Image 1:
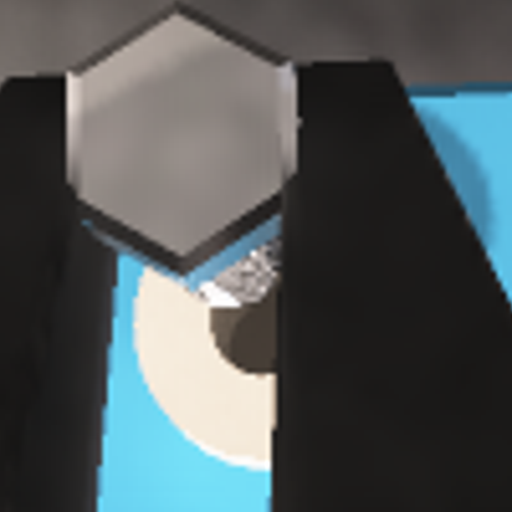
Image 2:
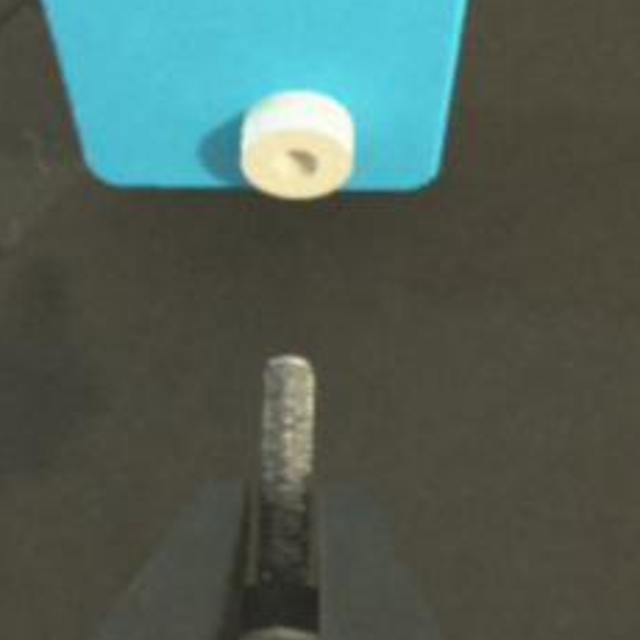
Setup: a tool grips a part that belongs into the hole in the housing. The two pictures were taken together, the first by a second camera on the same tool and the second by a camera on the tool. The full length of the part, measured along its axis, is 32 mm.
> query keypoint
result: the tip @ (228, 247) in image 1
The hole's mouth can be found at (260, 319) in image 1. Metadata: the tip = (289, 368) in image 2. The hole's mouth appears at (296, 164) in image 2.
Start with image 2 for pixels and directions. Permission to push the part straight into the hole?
Yes. It's lined up and straight, so push it straight in.

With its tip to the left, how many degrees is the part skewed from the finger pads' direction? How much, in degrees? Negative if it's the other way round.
0.0

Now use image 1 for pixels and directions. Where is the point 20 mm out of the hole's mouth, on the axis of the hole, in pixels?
(242, 276)

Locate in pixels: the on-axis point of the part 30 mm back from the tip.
(182, 140)

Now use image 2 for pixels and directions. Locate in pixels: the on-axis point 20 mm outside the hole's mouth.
(292, 281)

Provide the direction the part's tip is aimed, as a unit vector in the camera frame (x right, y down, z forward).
[0.02, -0.78, 0.63]

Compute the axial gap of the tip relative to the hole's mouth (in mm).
32.7 mm

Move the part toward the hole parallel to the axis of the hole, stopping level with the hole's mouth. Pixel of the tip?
(296, 163)

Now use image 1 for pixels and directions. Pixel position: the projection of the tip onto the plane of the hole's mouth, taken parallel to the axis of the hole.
(261, 323)
